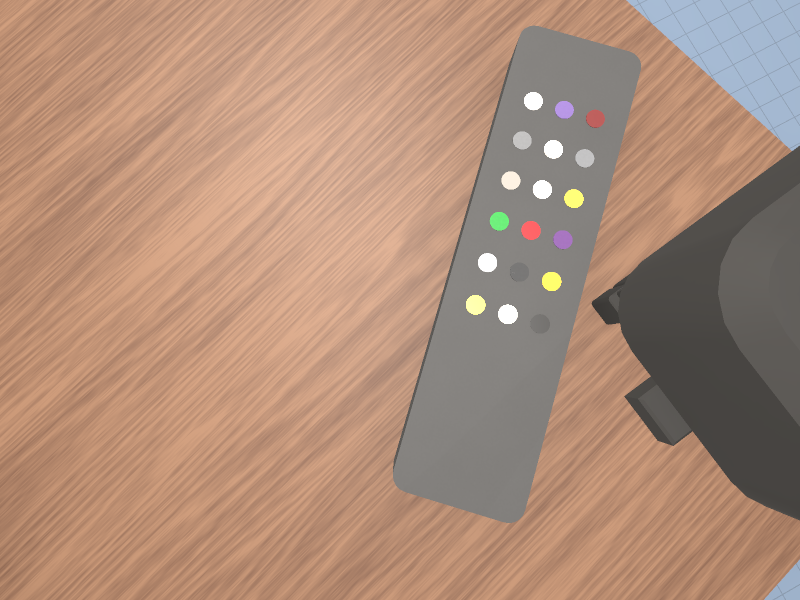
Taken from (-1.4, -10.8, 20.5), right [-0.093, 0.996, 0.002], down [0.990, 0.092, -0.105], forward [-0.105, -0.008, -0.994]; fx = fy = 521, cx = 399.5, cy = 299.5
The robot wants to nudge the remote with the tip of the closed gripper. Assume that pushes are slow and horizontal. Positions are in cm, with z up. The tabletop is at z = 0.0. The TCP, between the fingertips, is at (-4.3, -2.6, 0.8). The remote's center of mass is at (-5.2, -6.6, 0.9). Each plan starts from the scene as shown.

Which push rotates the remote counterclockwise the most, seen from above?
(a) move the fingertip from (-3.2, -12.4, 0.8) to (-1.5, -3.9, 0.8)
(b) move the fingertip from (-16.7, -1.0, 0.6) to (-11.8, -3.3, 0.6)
(a)

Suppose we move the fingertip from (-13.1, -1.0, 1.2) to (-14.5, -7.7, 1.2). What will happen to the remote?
It slides, and turns counterclockwise by about 25° (seen from above).

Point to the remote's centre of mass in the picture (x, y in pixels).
(516, 266)

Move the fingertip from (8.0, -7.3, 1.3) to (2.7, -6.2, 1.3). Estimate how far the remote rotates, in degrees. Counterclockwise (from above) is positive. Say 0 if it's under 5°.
0
